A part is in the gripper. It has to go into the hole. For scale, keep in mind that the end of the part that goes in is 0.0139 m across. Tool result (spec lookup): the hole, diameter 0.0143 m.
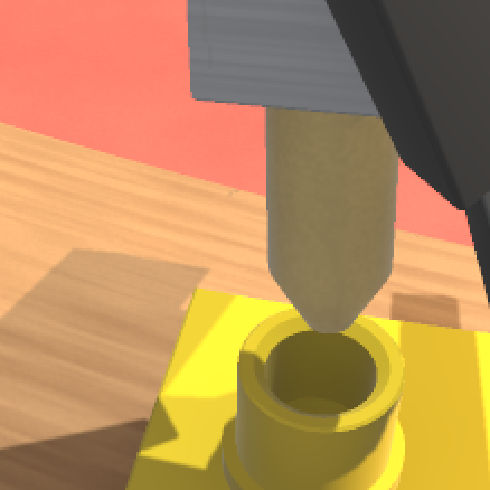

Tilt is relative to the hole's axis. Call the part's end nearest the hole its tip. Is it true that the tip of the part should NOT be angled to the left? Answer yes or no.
no
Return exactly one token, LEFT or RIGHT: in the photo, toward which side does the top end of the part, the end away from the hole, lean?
LEFT
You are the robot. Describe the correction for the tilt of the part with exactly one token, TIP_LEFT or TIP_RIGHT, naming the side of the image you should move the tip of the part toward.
TIP_LEFT
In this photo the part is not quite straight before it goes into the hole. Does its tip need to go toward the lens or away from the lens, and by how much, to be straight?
Away from the lens, 6°
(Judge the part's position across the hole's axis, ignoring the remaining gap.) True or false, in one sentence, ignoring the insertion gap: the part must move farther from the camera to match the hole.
True, it must move farther from the camera.
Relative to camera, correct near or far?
Far
